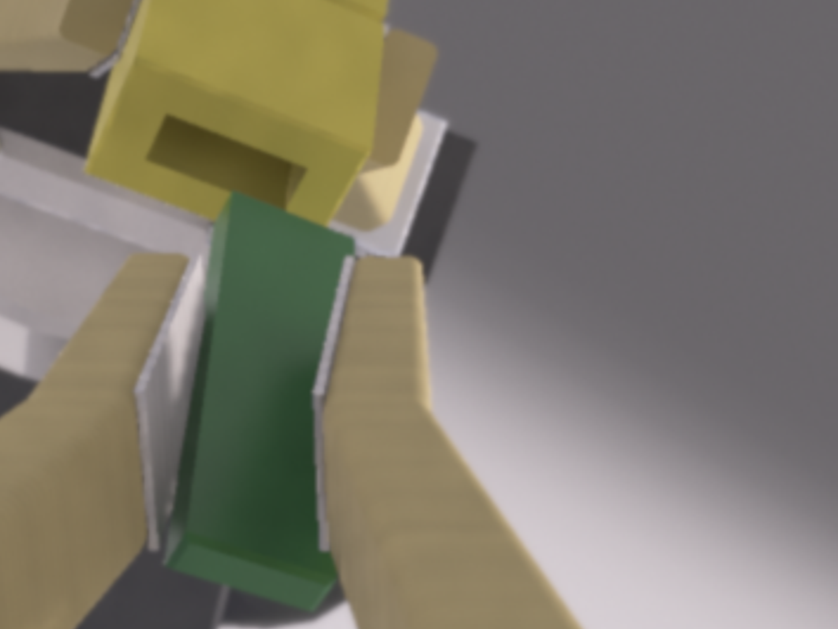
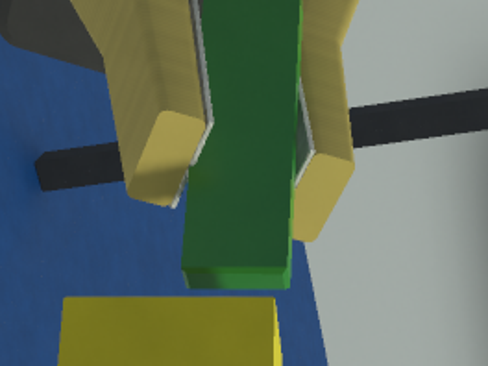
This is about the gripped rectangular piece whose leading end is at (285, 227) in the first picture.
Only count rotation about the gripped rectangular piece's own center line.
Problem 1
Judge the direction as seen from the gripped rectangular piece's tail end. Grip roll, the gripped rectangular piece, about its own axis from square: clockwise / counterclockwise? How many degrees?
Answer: Clockwise, 28°
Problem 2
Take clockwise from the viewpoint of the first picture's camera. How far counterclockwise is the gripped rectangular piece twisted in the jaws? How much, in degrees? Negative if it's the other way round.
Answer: -28
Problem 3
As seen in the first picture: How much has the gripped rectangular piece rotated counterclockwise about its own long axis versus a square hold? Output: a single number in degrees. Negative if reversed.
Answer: -28
